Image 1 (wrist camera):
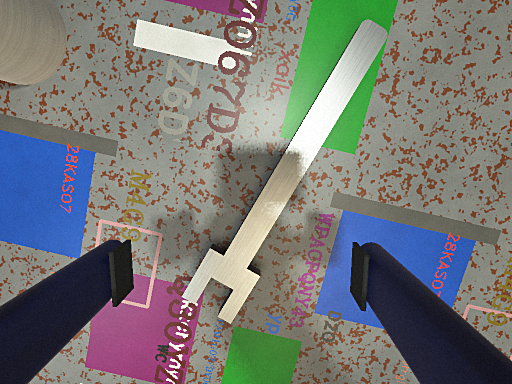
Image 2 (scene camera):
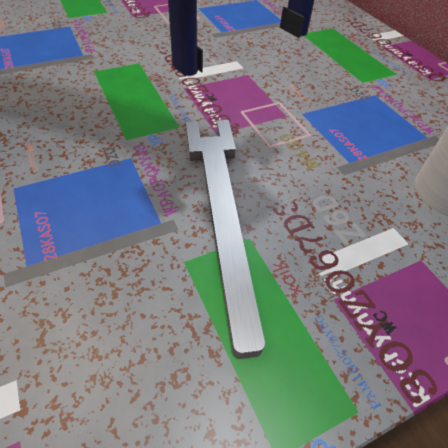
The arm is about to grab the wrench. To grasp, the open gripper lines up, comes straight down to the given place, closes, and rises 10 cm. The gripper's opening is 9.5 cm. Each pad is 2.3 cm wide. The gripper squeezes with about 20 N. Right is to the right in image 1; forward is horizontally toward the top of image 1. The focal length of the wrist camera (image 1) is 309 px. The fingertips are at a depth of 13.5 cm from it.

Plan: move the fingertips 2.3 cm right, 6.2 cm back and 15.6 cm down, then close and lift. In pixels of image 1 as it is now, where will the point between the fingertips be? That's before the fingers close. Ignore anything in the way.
(277, 264)

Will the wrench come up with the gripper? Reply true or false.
false

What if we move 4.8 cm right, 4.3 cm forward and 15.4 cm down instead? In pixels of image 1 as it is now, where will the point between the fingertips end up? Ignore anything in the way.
(307, 154)

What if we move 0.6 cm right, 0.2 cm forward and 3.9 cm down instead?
(257, 235)

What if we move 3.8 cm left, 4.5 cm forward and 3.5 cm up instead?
(105, 169)

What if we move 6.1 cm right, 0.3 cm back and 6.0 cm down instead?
(345, 234)
